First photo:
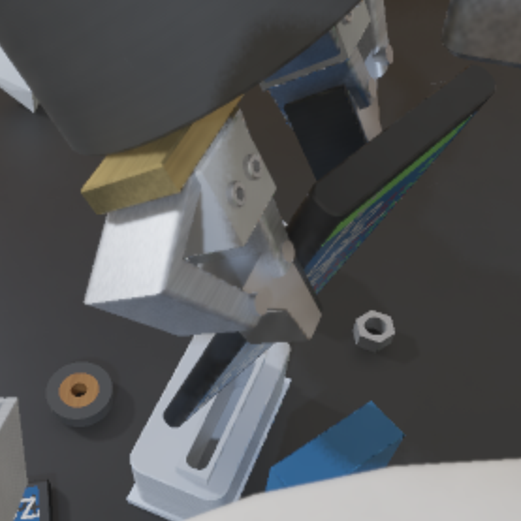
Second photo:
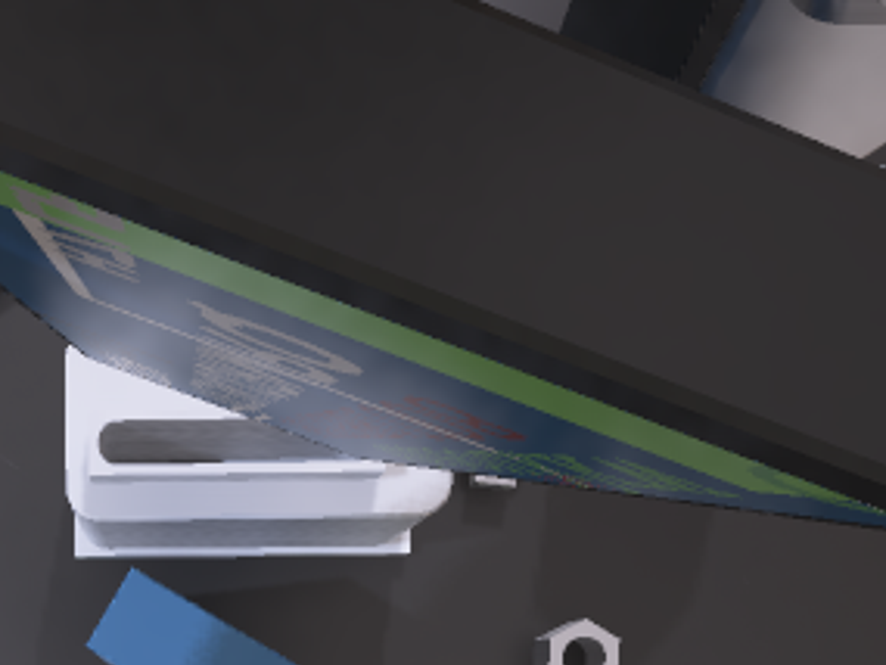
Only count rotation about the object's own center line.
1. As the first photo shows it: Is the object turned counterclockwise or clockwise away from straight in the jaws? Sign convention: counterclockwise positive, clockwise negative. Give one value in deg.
-19

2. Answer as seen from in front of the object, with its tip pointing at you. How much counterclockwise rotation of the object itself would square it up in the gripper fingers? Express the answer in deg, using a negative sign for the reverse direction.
-19

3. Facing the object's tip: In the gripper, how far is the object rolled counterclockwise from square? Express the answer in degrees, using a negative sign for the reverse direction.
19
